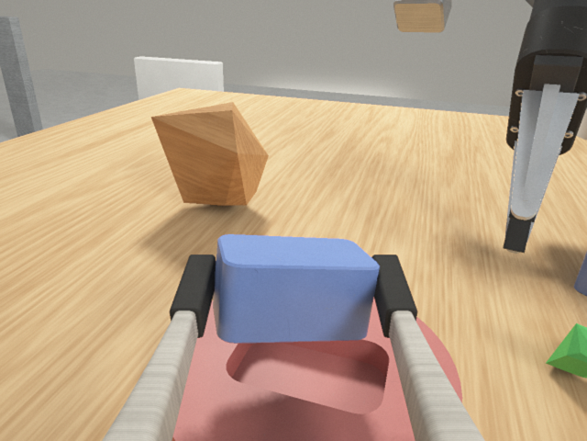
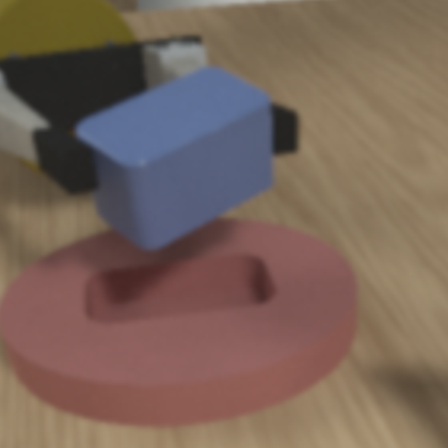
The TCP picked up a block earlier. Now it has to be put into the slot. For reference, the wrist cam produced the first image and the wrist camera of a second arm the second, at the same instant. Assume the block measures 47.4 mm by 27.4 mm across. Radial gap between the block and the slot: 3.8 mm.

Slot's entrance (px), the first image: (309, 360)
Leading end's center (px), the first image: (288, 320)
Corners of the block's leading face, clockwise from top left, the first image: (213, 302), (340, 302), (368, 340), (220, 343)
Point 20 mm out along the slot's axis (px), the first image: (311, 315)
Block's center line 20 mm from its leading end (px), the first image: (295, 262)
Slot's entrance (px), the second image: (178, 287)
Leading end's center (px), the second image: (186, 198)
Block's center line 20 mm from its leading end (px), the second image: (176, 127)
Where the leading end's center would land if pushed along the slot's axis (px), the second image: (195, 273)
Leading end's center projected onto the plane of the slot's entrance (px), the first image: (286, 371)
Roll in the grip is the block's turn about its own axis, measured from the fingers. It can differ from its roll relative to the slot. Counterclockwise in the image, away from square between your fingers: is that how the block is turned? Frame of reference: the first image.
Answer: Yes
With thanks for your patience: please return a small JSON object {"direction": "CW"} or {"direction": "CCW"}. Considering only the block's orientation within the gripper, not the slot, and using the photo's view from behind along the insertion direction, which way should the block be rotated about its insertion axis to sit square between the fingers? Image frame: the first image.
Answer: {"direction": "CW"}
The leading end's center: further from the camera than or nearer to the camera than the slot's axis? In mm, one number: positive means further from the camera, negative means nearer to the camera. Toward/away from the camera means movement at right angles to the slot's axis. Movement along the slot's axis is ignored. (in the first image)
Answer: -5.9
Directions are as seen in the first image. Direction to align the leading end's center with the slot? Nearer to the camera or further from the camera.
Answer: Further
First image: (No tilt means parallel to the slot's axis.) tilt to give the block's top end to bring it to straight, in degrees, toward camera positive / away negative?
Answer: +11°
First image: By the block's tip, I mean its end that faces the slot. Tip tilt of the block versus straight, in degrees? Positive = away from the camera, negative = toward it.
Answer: -11°
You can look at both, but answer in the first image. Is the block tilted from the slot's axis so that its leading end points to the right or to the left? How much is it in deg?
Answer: Left, 5°
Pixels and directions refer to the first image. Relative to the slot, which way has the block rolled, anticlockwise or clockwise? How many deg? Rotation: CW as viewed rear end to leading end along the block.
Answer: Anticlockwise, 30°
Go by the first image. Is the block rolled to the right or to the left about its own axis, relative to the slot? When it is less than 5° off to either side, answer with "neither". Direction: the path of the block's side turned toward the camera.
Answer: Right
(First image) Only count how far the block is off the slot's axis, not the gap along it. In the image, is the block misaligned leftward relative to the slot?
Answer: Yes
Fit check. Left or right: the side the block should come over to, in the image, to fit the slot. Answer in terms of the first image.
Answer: Right
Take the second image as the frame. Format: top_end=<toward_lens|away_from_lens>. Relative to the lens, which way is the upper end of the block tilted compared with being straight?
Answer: top_end=toward_lens
